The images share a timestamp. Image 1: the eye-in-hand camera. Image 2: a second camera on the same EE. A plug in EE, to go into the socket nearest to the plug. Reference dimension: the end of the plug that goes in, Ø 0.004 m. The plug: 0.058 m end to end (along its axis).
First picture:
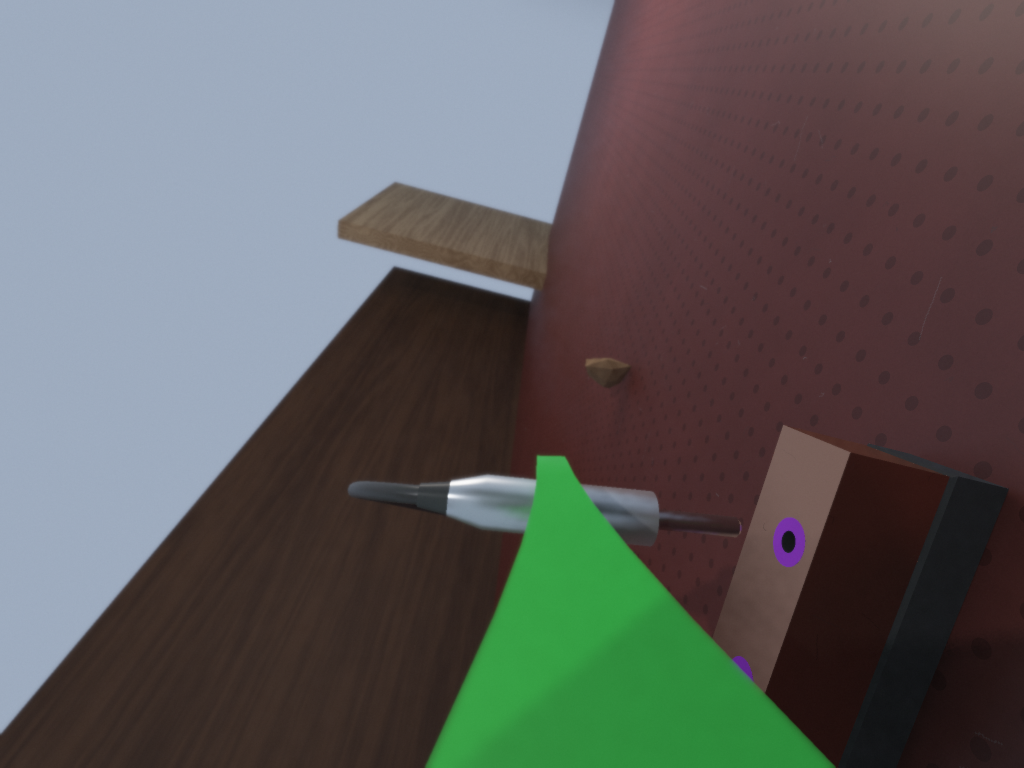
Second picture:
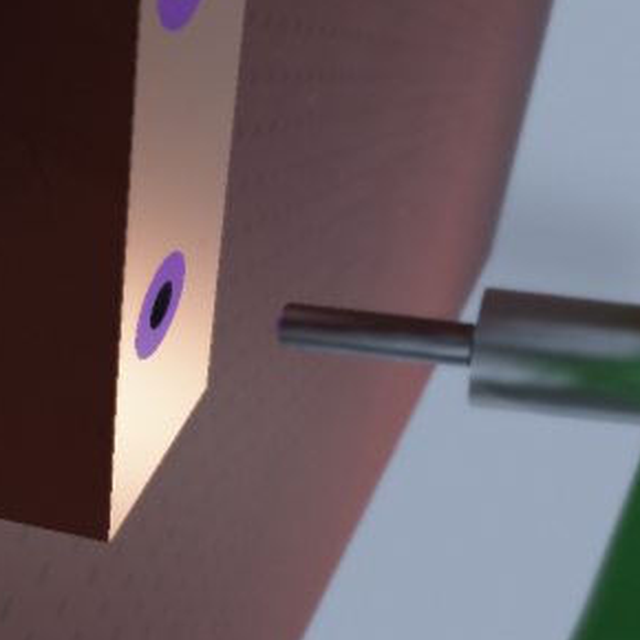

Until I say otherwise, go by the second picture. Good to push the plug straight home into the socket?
No. Swing the plug's tail end 7° toward the bottom of the picture and 4° to the far side, pivoting on its tip. Shift the plug 0.7 mm toward the bottom of the picture and 1.1 mm to the near side. Then guide it straight in.
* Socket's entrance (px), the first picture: (788, 541)
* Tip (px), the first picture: (738, 527)
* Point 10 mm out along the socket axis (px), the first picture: (741, 531)
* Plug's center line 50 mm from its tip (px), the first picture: (491, 502)
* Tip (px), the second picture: (279, 324)
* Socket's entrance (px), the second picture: (160, 304)
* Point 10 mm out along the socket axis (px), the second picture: (272, 330)
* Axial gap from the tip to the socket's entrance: 10.2 mm
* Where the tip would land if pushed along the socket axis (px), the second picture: (167, 297)
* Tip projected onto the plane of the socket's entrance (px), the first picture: (785, 538)
